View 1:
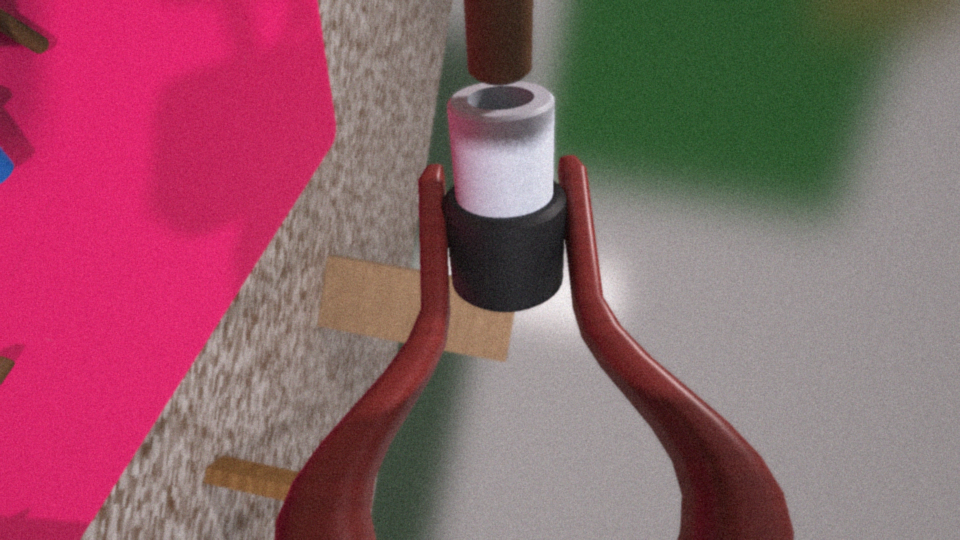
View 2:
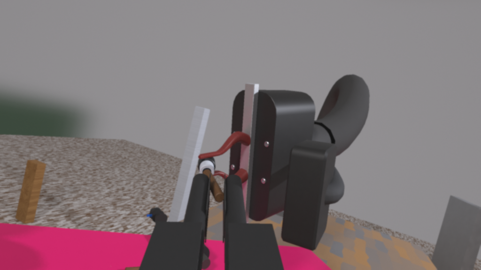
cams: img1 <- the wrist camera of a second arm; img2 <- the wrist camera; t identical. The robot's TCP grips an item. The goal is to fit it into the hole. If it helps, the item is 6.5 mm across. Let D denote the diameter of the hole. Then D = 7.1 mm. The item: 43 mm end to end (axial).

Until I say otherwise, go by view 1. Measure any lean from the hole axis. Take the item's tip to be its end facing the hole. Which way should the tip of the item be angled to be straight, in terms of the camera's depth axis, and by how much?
Toward the camera, 9.9°
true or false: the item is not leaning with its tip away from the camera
false
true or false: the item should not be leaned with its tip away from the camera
true
